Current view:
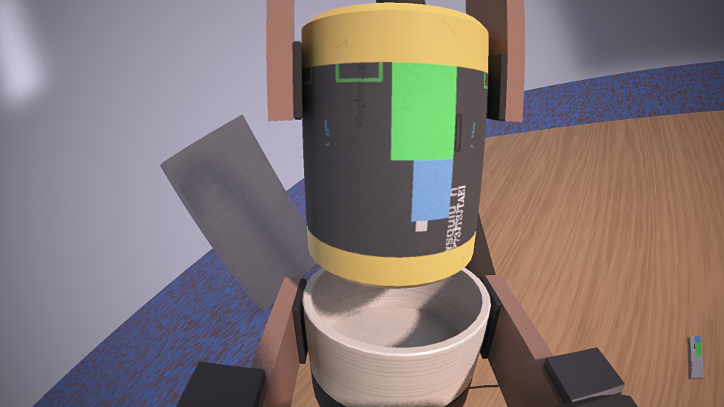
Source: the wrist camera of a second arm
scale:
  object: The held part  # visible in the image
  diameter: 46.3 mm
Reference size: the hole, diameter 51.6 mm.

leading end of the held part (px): (390, 248)
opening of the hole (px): (397, 290)
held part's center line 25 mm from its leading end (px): (393, 161)
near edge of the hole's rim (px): (395, 347)
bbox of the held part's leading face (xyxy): [316, 221, 464, 288]
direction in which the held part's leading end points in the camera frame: [0.00, 0.95, 0.31]
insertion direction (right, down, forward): [0.00, 0.95, 0.31]
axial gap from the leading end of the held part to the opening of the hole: 13.6 mm
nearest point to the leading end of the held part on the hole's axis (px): (399, 249)
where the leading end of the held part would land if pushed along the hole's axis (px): (389, 289)

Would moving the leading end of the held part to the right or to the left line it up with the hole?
right
